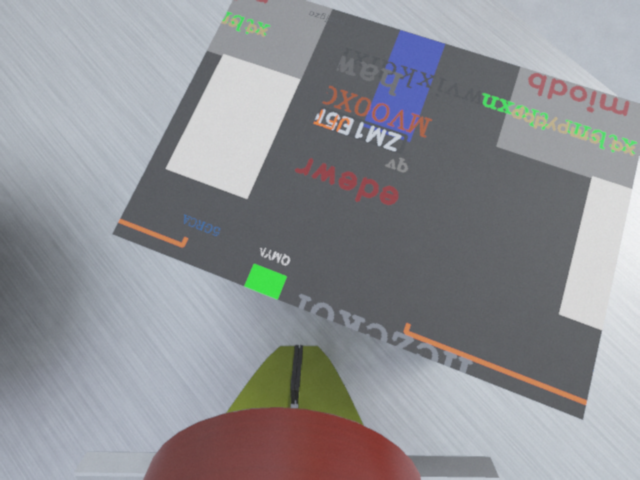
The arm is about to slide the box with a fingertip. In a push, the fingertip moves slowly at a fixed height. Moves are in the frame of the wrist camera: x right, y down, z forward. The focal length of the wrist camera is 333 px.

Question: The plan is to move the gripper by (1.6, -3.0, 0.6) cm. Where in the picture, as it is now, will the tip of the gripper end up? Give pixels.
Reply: (339, 273)

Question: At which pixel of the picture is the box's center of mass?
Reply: (367, 214)

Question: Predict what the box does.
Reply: It slides along with almost no turn.
